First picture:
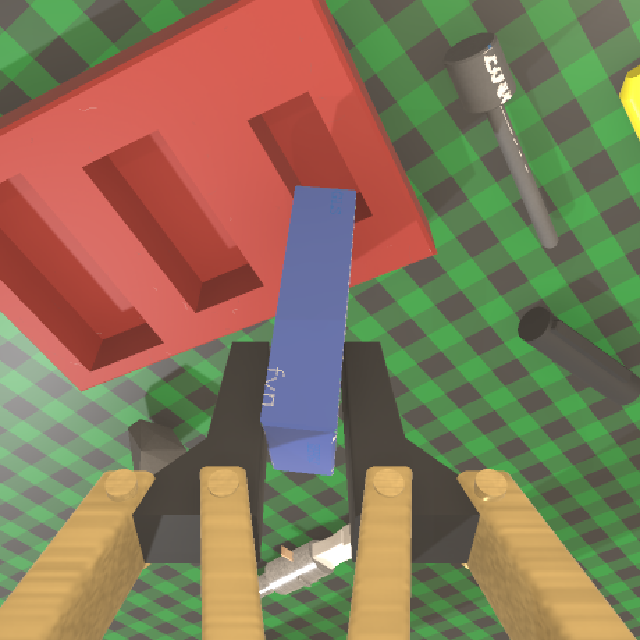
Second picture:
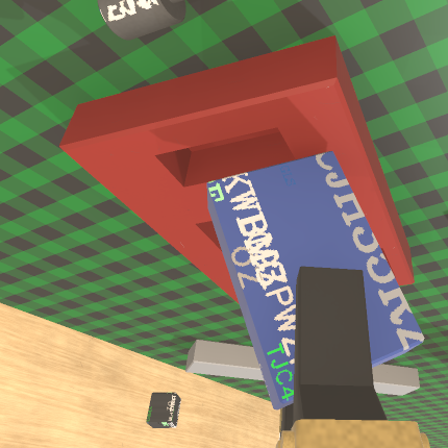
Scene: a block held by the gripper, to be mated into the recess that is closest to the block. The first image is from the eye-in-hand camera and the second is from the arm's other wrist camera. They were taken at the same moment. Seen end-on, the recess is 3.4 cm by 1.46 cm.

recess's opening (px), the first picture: (312, 170)
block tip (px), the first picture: (325, 229)
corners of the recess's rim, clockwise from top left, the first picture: (247, 120), (308, 91), (372, 215), (317, 238)
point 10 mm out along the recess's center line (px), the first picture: (313, 192)
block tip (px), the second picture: (269, 177)
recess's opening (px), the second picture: (227, 159)
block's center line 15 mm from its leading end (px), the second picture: (291, 229)
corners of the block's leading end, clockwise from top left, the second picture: (208, 181), (329, 151), (321, 174), (209, 204)
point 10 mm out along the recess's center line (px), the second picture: (222, 190)
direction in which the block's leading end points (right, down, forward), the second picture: [-0.38, -0.82, 0.43]
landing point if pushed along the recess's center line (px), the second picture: (271, 156)
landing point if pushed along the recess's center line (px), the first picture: (325, 213)

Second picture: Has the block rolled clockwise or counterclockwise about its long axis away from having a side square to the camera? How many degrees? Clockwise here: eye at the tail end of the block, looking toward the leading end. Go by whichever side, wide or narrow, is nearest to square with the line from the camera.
16° clockwise

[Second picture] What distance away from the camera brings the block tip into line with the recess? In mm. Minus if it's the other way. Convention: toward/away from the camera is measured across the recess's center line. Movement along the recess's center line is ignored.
+3.3

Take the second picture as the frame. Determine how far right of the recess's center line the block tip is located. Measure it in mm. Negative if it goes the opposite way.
+11.3

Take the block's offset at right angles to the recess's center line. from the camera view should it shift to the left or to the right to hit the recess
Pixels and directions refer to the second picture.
to the left

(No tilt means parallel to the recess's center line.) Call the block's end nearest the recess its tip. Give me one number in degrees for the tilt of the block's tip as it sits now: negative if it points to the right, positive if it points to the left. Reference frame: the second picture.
+24°

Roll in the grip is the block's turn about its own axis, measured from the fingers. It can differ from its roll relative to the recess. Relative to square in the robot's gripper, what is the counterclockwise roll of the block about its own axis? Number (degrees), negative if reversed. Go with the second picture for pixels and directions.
+1

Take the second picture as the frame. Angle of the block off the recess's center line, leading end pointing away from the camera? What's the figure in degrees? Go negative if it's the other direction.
-6

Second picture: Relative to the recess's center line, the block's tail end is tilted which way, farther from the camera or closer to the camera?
farther

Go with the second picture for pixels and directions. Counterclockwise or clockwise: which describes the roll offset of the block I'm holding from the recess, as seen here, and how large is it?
Clockwise, 27°.

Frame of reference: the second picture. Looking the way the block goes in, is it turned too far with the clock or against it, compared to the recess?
With it

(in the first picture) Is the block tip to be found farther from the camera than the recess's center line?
yes
